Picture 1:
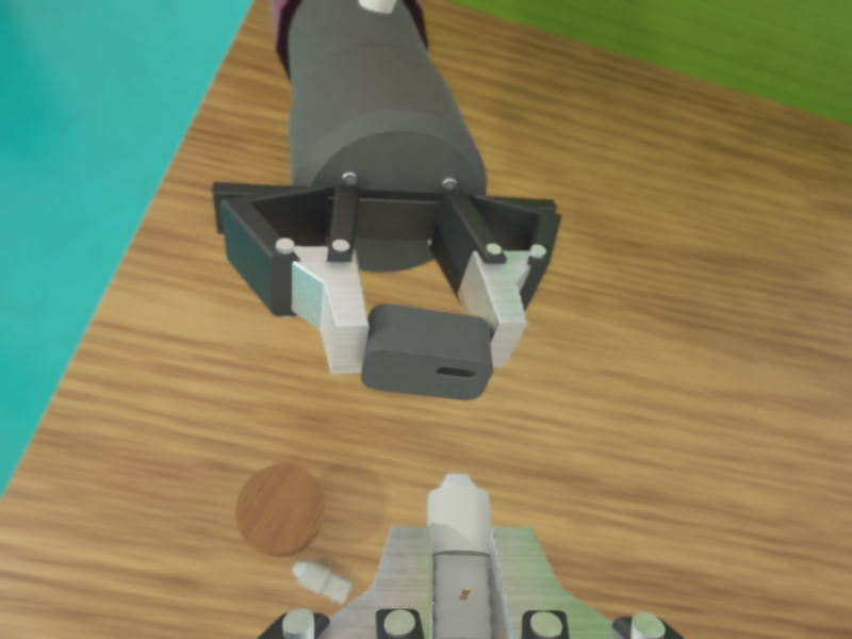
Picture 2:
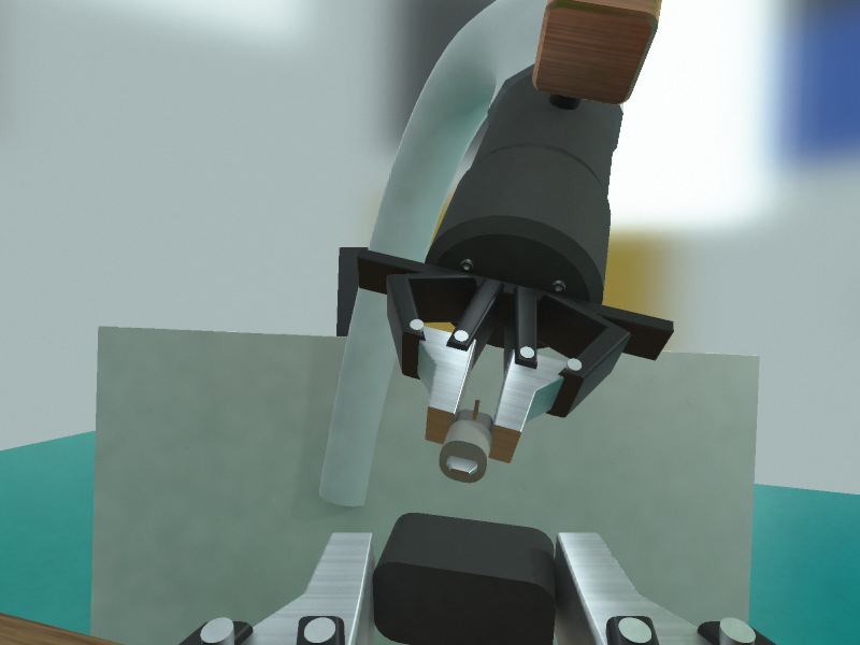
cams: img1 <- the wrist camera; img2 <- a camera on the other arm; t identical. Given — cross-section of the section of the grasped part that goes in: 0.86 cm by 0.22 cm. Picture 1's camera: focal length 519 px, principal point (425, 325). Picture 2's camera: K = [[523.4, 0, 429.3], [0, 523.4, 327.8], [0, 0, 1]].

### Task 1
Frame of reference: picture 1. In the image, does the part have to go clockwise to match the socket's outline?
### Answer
Yes.

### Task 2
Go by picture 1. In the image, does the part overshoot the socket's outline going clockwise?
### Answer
No.

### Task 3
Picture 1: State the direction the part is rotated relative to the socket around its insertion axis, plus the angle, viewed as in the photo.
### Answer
counterclockwise, 8°

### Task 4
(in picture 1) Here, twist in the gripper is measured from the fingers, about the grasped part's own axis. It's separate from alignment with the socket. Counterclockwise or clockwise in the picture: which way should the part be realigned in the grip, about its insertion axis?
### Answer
counterclockwise

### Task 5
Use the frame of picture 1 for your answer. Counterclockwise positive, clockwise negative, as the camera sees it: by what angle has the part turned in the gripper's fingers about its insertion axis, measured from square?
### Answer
-3°
